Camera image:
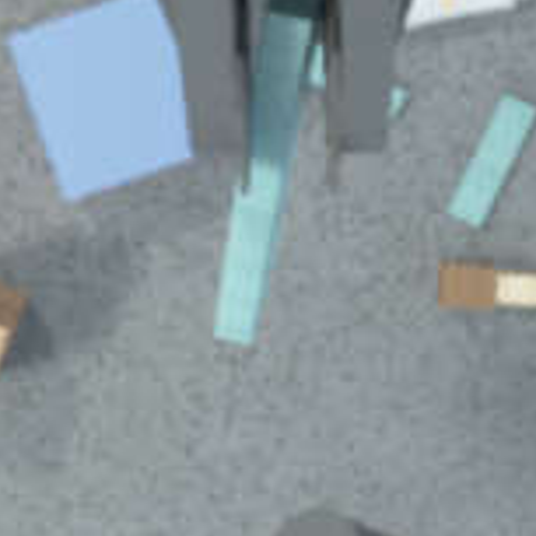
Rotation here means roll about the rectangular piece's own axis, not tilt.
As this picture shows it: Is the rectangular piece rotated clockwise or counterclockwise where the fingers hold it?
Clockwise
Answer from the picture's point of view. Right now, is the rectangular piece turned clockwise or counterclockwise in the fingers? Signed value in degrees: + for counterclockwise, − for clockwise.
-11.7
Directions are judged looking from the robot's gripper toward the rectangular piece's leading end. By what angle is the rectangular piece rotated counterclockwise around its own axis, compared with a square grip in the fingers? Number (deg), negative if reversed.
-11.7
